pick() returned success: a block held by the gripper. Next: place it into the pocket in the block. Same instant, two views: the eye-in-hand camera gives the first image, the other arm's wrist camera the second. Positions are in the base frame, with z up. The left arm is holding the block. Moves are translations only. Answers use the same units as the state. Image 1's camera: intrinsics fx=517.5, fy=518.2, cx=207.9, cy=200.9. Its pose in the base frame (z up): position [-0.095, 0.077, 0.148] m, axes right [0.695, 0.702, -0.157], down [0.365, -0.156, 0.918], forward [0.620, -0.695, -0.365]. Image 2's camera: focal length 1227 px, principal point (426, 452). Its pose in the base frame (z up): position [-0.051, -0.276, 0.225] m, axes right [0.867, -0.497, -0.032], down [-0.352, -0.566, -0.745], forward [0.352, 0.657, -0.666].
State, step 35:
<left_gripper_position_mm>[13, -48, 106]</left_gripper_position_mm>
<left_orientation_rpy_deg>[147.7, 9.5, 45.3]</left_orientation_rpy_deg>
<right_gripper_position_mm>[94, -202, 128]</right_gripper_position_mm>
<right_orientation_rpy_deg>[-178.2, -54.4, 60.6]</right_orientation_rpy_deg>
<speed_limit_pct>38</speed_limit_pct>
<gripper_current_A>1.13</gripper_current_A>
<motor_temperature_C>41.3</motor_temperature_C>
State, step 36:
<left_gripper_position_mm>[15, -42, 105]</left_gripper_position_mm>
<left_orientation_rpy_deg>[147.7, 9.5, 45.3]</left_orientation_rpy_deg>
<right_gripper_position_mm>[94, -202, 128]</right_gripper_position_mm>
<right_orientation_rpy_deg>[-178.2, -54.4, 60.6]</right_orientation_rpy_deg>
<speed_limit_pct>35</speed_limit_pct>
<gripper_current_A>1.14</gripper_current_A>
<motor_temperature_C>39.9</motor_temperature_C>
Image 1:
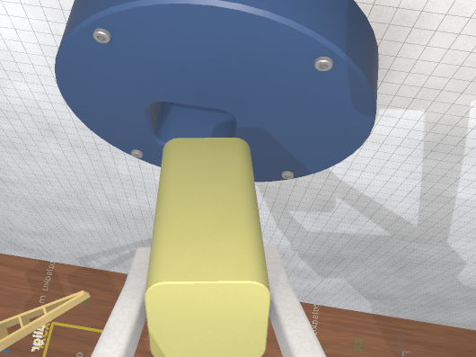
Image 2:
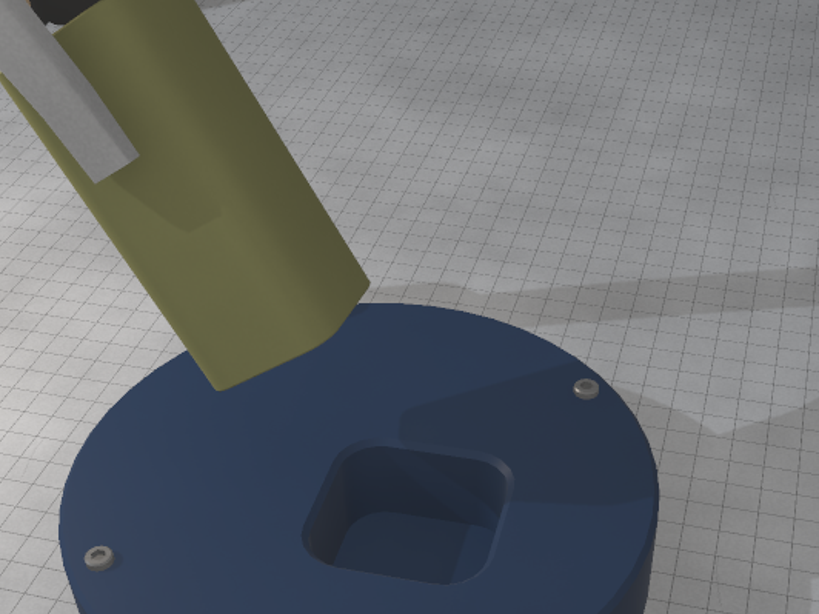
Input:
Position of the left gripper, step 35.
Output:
[13, -48, 106]
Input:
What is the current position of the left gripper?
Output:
[15, -42, 105]
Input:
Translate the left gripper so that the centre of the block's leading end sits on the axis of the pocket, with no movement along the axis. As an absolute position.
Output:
[27, -71, 105]
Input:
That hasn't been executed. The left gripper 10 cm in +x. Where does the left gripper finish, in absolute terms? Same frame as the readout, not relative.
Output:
[115, -42, 105]
